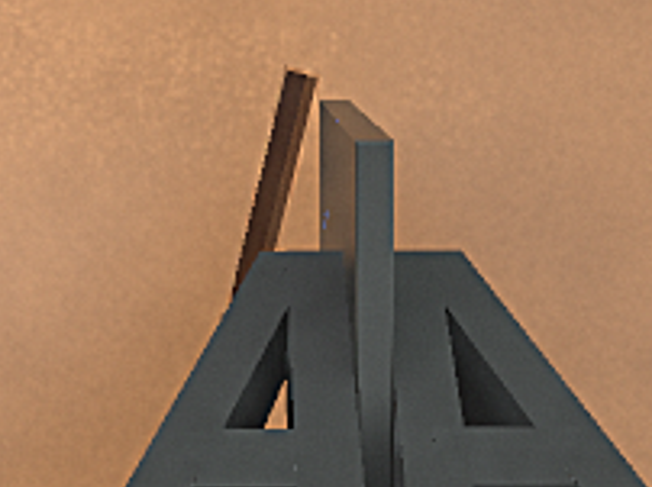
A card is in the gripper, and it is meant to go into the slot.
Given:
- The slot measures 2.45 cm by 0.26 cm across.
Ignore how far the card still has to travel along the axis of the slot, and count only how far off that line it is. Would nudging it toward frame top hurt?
No
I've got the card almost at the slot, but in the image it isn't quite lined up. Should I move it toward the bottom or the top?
top
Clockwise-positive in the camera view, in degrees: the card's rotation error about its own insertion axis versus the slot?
-14°
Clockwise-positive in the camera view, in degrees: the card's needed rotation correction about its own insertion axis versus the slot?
14°
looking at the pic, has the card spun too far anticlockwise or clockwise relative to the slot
anticlockwise
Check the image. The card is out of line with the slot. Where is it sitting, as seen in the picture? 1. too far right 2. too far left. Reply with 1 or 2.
1
